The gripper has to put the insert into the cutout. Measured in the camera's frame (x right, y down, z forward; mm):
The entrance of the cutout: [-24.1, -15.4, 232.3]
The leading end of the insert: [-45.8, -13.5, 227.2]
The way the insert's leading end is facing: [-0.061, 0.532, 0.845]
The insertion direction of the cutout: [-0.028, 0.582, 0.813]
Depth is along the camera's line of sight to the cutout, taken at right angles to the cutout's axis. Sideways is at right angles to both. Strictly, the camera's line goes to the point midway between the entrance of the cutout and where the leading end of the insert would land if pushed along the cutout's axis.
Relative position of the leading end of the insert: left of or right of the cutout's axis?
Left
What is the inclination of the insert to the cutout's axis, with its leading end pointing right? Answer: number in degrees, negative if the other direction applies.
-1
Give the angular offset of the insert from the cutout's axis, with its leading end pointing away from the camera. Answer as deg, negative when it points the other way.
4
